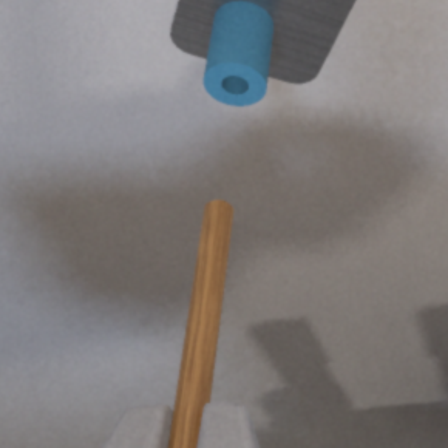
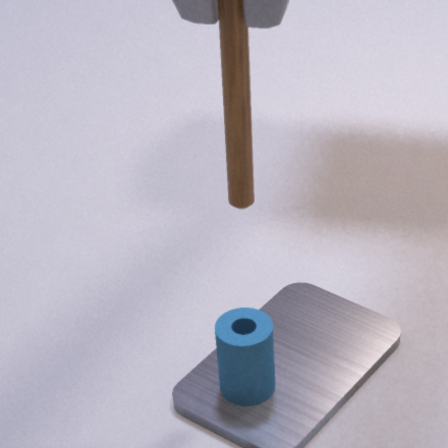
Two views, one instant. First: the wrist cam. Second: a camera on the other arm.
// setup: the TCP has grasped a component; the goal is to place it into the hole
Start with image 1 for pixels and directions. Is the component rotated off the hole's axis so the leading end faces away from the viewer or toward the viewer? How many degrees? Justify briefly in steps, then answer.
If it were straight, the component would be seen about 55° from end-on
It's seen about 54° from end-on
Its rear end leans 55 - 54 = 1° toward the viewer, so its leading end points away from the viewer
Answer: Away, 1°
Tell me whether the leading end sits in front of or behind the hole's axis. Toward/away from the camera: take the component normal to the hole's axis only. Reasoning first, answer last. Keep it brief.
Image 1: leading end at (219, 205), hole at (235, 85)
Image 2: leading end at (241, 204), hole at (243, 326)
Let g be the gap along the axis, d the offset away from image 1's camera, and s the offset to the right in image 1
s ≈ 0.2 mm
In image 1 it looks 17.0 mm out along the axis: 0.73 g + 0.68 d = 17.0
In image 2 it looks 19.1 mm out along the axis: 0.75 g - 0.57 d - 0.33 s = 19.1
Solving: g = 24.5 mm, d = -1.3 mm
Answer: In front
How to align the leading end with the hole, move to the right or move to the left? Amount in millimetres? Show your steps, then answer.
Leading end at (219, 205), hole at (235, 85)
Gap along the axis ≈ 24.5 mm
Pushed straight in, it lands at (237, 79)
Its miss has a component of 1.6 px to the right
Scale that way ≈ 6.46 px/mm
Offset = 1.6 / 6.46 = 0.2 mm
Answer: Left, 0.2 mm
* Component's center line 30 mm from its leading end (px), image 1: (191, 407)
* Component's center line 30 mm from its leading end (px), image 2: (233, 22)
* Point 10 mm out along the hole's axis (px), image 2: (240, 280)
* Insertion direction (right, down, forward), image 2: [0.00, 0.71, 0.70]
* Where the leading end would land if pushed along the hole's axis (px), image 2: (248, 322)
